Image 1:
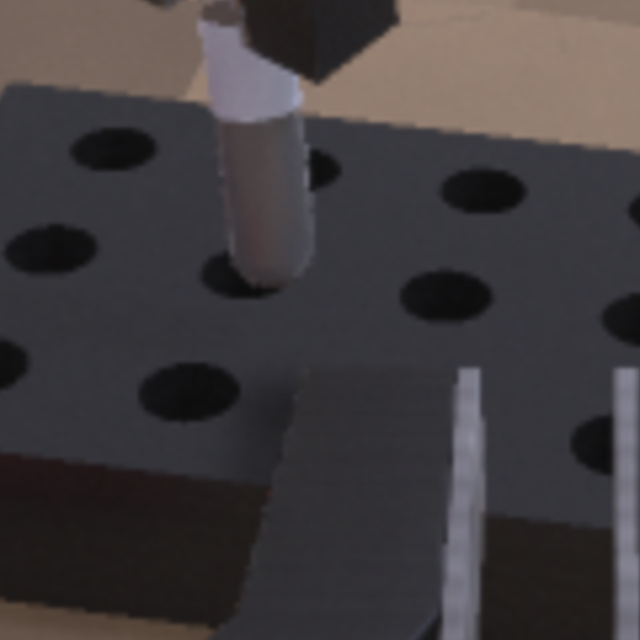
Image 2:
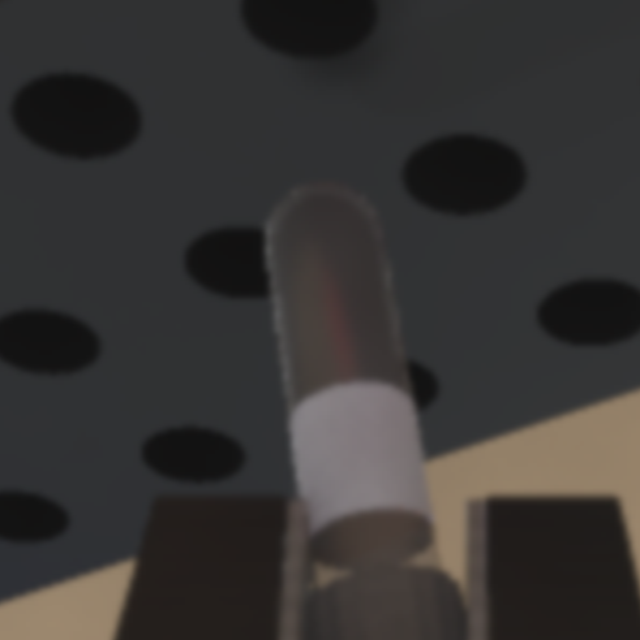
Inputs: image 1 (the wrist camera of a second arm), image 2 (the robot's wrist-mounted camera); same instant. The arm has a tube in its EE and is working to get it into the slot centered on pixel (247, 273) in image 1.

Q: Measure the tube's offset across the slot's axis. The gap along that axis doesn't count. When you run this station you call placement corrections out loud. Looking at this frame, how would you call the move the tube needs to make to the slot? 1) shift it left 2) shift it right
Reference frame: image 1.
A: 1
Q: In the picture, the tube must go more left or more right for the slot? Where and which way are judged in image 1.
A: More left
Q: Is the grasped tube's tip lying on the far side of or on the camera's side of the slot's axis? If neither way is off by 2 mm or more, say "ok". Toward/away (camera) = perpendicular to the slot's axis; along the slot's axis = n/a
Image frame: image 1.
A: camera's side
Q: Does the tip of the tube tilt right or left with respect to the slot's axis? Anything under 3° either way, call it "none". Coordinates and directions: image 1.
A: right
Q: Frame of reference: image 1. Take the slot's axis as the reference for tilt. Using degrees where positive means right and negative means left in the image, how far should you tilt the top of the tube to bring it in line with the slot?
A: 4°
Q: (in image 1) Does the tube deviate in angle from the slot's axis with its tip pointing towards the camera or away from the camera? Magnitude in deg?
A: 8° towards
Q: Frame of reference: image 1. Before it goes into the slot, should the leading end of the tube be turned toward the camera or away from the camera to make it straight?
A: away
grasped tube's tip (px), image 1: [277, 283]
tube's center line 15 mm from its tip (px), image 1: [261, 148]
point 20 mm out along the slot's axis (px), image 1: [241, 112]
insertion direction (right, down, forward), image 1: [-0.05, 0.86, 0.51]
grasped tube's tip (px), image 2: [317, 195]
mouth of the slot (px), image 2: [464, 175]
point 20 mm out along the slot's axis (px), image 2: [466, 384]
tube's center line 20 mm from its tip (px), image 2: [352, 420]
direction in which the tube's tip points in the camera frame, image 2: [-0.16, -0.82, 0.55]
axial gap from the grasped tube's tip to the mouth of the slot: 6.9 mm
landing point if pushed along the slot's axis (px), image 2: [320, 126]
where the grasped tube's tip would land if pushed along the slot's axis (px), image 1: [279, 338]
